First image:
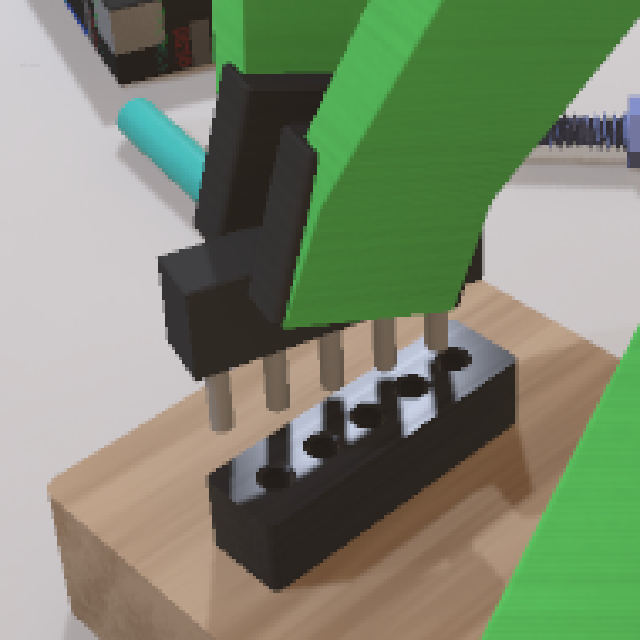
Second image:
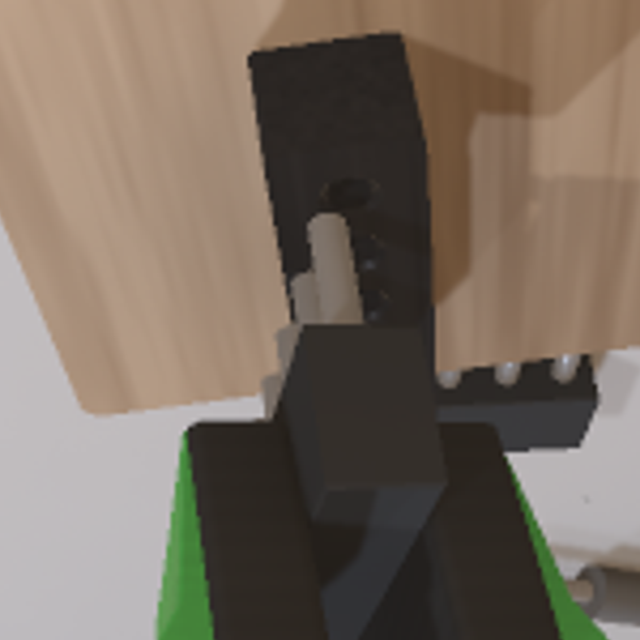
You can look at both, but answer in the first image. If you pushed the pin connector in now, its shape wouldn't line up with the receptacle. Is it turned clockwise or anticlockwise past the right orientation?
It's turned clockwise past it.
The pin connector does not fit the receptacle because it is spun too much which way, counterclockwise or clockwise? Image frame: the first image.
clockwise
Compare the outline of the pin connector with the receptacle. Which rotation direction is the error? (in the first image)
Clockwise
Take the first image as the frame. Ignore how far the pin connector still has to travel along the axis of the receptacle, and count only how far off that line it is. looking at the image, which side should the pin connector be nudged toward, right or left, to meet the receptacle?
right
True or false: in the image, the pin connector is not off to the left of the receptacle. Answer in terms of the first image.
False
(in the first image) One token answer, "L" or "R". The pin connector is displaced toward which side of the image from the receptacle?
L
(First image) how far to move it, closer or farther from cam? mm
closer, 4.7 mm
